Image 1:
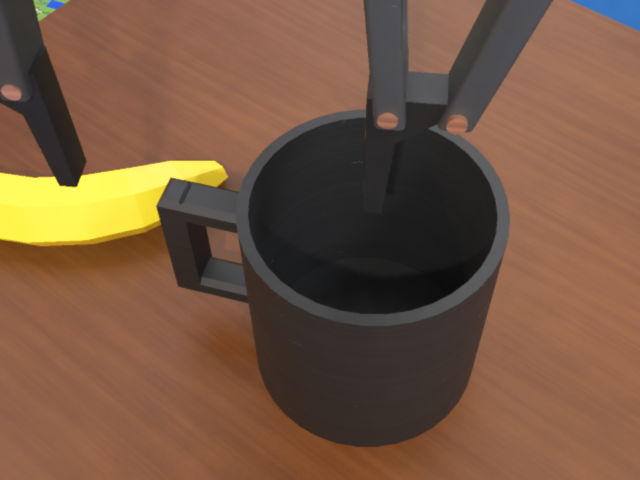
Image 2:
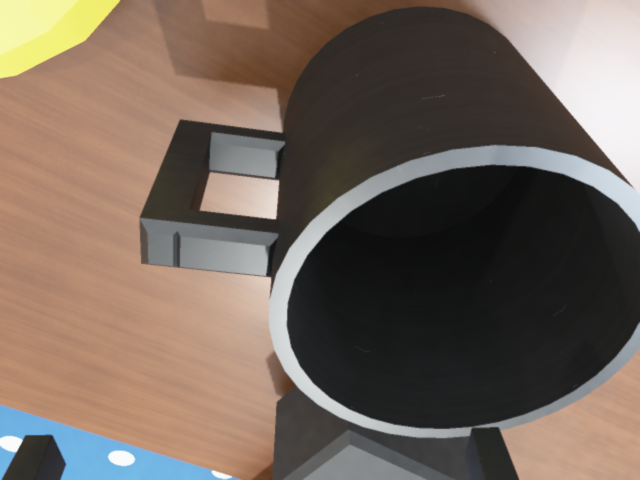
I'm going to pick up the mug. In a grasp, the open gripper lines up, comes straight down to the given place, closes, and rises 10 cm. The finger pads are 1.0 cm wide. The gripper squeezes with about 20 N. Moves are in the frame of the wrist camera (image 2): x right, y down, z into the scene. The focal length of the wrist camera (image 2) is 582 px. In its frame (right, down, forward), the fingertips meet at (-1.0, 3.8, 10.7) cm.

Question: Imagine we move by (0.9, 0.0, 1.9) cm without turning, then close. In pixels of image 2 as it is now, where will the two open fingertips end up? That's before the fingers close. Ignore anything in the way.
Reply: (141, 420) and (488, 414)

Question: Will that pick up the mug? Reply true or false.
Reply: false
